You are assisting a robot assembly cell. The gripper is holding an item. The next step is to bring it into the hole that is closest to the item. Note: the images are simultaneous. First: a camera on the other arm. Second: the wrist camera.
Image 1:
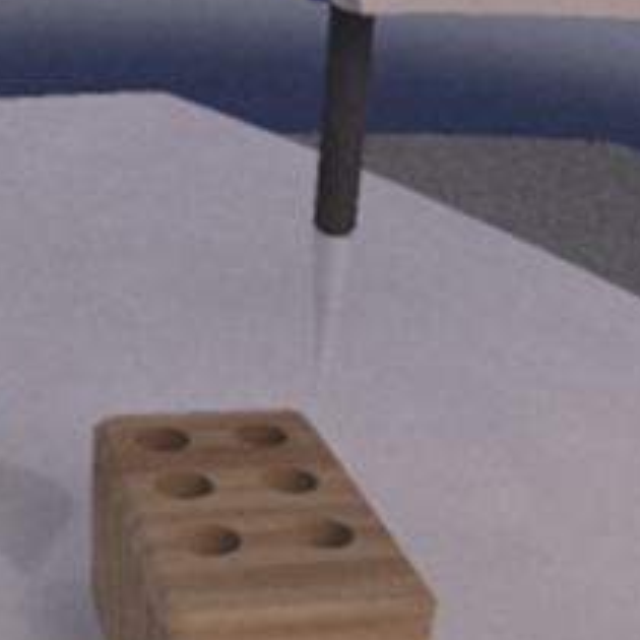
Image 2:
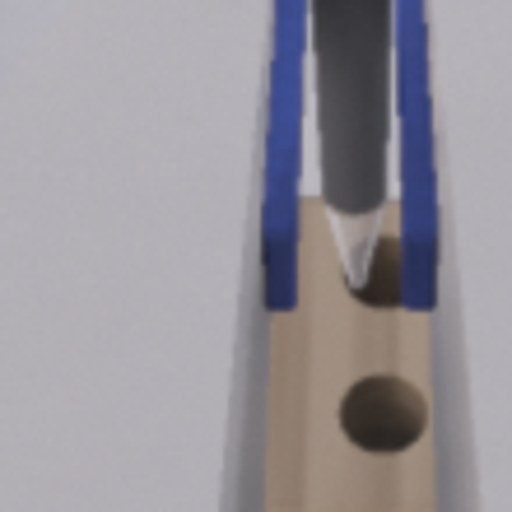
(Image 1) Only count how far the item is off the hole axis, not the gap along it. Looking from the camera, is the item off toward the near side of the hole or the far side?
Near side

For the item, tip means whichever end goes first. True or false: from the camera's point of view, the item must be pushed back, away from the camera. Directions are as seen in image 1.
True

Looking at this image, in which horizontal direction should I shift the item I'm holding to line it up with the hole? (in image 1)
To the right.

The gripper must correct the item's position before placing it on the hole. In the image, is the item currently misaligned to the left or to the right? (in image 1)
To the left
